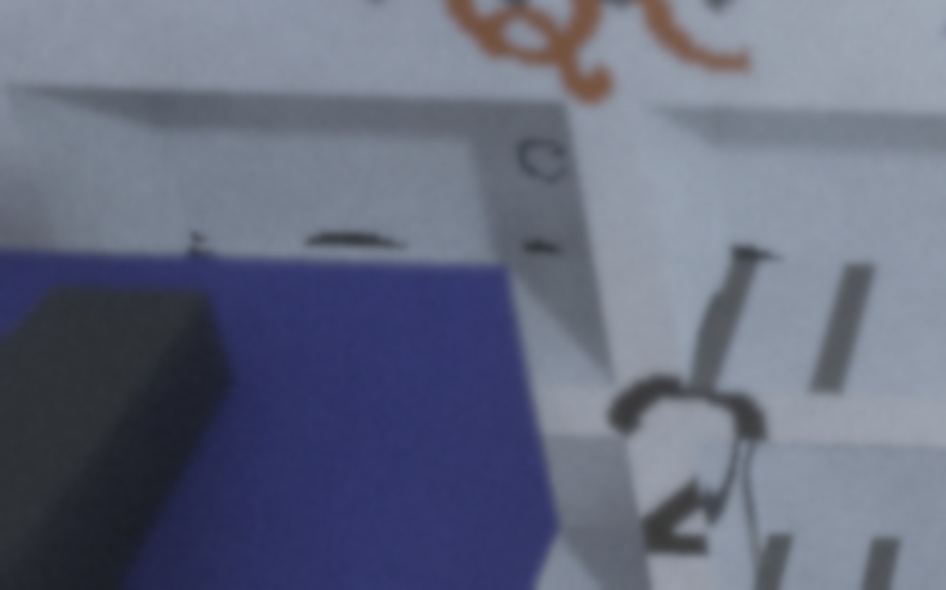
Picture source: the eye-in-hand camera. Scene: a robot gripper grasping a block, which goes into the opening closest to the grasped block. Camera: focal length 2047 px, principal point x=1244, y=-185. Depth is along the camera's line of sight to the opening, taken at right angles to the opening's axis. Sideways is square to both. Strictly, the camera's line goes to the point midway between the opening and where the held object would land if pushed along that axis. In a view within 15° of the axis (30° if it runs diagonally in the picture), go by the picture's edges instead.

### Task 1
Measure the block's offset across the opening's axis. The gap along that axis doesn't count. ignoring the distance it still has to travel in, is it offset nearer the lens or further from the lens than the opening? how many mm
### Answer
further from the lens, 0.6 mm
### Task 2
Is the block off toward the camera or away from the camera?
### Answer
away from the camera
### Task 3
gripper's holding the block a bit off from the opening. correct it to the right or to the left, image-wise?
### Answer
to the left
